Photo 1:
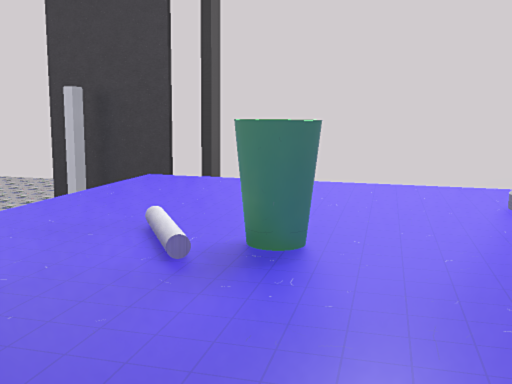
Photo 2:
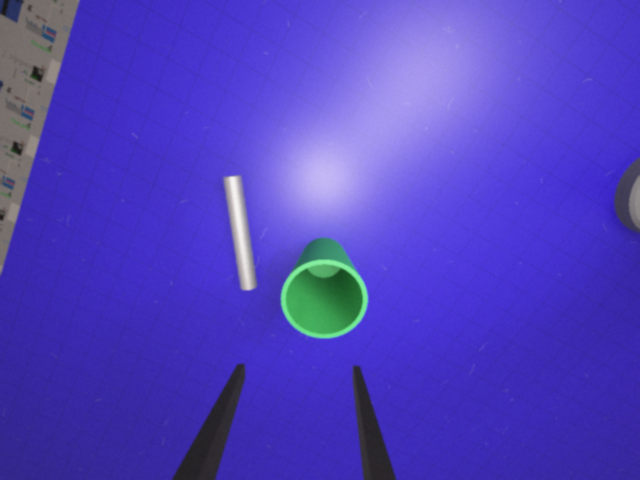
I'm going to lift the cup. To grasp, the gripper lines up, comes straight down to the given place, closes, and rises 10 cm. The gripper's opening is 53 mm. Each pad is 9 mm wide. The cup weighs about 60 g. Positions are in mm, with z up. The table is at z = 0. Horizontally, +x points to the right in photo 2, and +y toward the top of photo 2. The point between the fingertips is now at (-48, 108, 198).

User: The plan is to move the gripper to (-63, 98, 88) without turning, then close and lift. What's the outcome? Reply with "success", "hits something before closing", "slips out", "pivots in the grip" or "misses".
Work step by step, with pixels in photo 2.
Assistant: Open fingertips: (257, 291) and (321, 292)
Their height above the table: 88 mm
Way in: clear.
The fingers overlap it by 11 mm from their tips.
Width at the pads: 3 mm
Once gripped, the pads press on it head-on.
Weight: about 60 g
Center of mass: (324, 275), 32 mm horizontally from the middle of where it's gripped
The pads can hold that.
Answer: success

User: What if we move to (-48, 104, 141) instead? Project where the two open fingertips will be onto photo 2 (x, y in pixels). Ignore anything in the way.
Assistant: (265, 318) and (344, 319)

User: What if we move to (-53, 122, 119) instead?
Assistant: (261, 279) and (335, 280)

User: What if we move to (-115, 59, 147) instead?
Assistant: (169, 380) and (246, 381)

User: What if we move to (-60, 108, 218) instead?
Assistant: (207, 400) and (328, 402)
